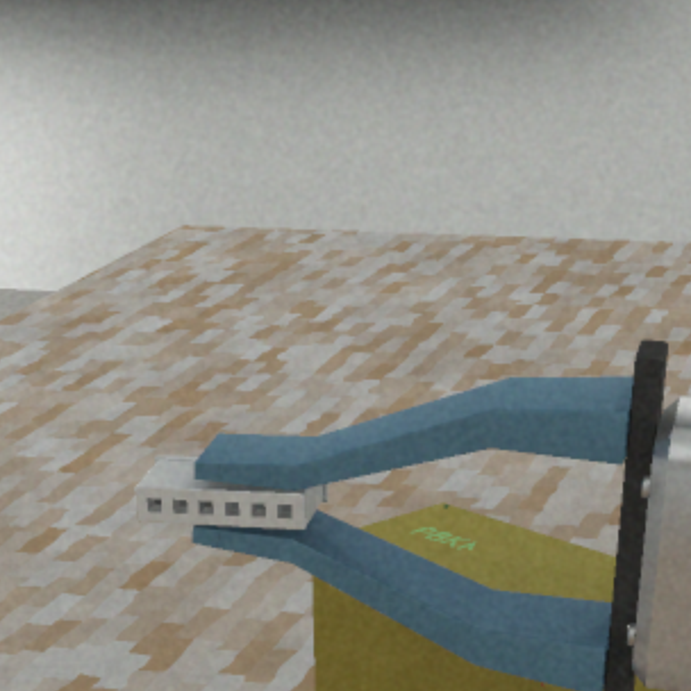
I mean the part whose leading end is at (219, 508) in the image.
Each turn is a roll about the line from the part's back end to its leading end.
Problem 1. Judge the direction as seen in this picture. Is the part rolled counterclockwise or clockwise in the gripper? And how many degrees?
4.4 deg counterclockwise
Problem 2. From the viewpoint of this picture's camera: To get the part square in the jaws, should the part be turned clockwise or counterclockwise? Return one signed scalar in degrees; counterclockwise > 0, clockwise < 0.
-4.4
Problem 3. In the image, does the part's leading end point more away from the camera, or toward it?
Toward
